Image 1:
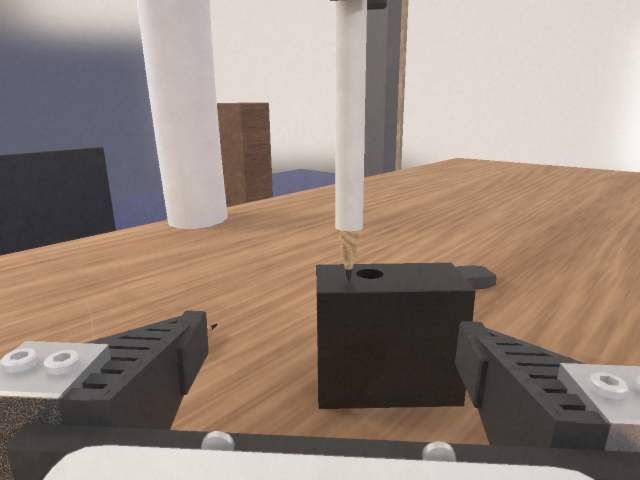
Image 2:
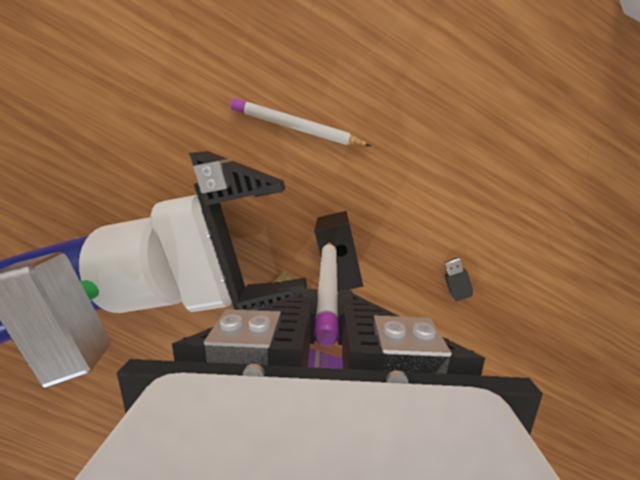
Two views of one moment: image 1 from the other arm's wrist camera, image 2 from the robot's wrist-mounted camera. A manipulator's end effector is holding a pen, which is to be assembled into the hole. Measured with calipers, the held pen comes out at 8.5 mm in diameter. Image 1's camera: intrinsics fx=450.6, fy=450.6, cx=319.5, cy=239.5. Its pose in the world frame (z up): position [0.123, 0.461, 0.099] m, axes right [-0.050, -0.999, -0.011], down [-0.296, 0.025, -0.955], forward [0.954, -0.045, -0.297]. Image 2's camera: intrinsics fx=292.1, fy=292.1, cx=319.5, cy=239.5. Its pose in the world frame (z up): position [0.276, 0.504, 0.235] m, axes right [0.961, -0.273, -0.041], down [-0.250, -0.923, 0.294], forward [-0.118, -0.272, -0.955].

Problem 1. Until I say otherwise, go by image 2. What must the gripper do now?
Move the pen 7.9 mm right and 6.2 mm away from the camera. Then slide it straight in.
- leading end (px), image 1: x=348, y=281
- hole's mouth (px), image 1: x=370, y=273
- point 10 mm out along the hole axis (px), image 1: x=370, y=245
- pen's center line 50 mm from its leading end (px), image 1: x=350, y=121
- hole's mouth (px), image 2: x=341, y=250
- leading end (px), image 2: x=329, y=242
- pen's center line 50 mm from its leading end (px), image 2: x=328, y=271
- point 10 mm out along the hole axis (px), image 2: x=341, y=255
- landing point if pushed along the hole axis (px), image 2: x=329, y=242
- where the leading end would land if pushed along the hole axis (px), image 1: x=348, y=281
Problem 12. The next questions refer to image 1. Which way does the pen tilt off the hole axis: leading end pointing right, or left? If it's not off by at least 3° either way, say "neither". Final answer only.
neither
